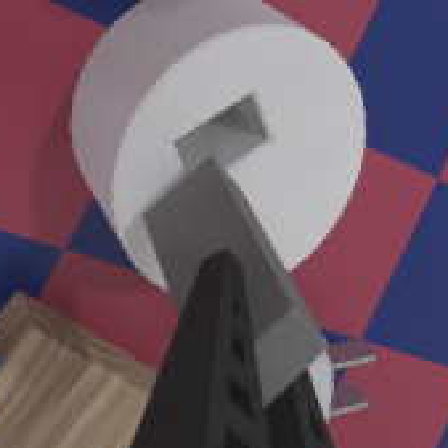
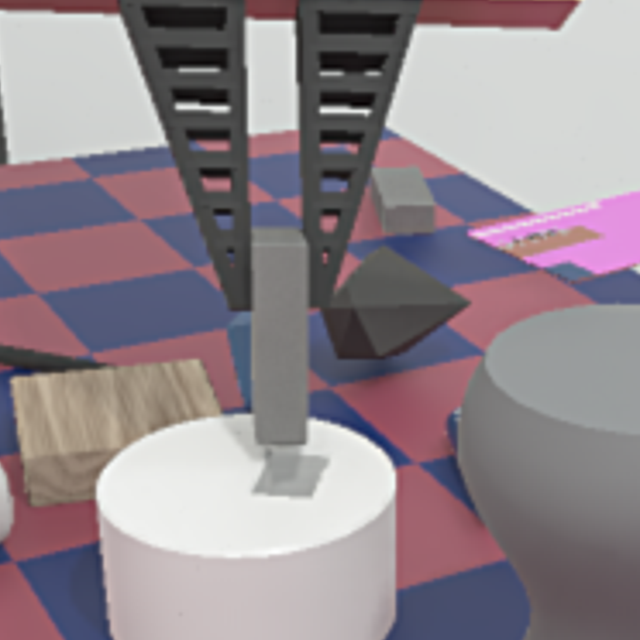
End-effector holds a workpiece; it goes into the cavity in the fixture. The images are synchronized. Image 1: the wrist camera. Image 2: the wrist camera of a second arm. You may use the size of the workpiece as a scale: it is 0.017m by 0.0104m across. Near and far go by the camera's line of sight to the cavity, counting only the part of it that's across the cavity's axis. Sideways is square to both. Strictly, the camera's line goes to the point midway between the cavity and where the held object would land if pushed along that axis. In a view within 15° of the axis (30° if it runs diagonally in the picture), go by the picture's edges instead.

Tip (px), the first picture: [191, 200]
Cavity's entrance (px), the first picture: [224, 142]
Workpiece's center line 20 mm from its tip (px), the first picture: [223, 270]
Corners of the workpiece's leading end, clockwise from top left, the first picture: [141, 213], [210, 153], [239, 186], [173, 246]
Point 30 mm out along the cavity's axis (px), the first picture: [302, 224]
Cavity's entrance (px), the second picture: [290, 472]
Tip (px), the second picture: [280, 431]
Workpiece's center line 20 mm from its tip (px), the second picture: [279, 338]
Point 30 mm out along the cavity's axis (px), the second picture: [285, 335]
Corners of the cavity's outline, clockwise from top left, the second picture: [271, 448], [329, 453], [310, 496], [250, 492]
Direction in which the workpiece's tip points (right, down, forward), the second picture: [-0.05, 0.94, 0.35]
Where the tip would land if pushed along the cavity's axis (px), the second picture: [280, 445]
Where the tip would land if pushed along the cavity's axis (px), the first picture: [185, 191]
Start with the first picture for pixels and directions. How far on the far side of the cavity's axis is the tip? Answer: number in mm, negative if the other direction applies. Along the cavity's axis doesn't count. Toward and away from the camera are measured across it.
1.6
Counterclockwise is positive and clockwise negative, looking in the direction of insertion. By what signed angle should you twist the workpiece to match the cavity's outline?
-15.8°
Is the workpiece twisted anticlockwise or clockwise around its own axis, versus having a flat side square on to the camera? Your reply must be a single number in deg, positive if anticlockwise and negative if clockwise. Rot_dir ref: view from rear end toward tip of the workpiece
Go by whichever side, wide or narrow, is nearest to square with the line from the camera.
15.1
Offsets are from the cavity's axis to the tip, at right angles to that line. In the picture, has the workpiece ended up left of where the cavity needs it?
Yes
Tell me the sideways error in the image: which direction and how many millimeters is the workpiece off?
Left, 11.8 mm
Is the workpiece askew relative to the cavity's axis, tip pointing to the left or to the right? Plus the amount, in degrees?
8.1 deg right
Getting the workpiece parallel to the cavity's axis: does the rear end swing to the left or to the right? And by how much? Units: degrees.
8.1 deg right
